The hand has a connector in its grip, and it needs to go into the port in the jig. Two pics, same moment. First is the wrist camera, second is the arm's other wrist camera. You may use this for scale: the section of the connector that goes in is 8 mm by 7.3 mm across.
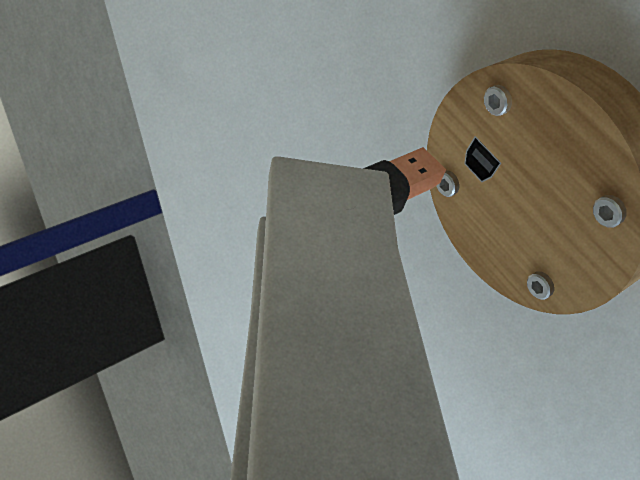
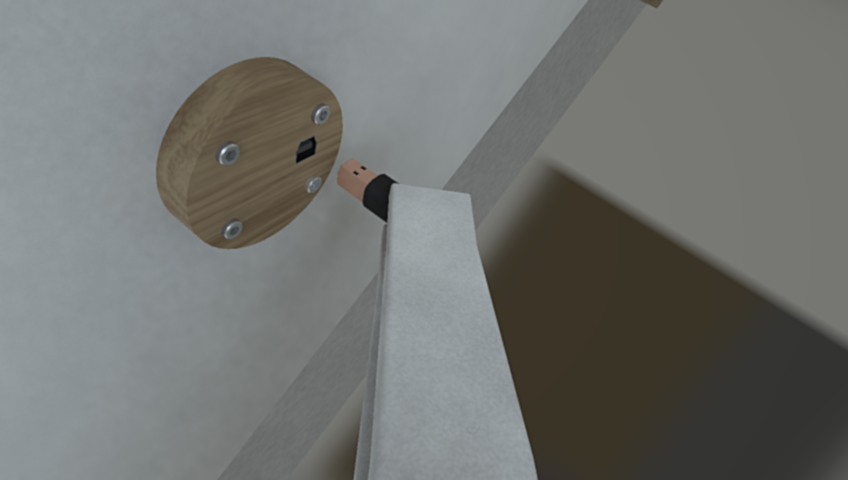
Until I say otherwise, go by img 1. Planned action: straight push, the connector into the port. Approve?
Not yet. Twist the connector 5° clockwise, as seen from its tail end. Shift the connector 0.33 cm down in the image and 0.09 cm toward the camera. Then guide it straight in.
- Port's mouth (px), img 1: (480, 161)
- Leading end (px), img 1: (430, 169)
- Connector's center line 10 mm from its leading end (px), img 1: (398, 183)
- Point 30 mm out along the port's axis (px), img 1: (389, 204)
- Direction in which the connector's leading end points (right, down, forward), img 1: [0.78, -0.36, 0.51]
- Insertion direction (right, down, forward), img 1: [0.78, -0.37, 0.51]
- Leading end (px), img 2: (345, 169)
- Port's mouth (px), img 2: (306, 149)
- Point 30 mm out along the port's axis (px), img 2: (375, 198)
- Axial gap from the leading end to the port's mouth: 1.44 cm
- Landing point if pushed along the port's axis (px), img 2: (313, 147)
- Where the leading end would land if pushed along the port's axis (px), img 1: (472, 150)
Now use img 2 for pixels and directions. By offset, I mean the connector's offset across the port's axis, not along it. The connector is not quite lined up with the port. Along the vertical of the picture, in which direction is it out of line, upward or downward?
Upward
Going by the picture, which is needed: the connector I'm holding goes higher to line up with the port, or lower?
lower
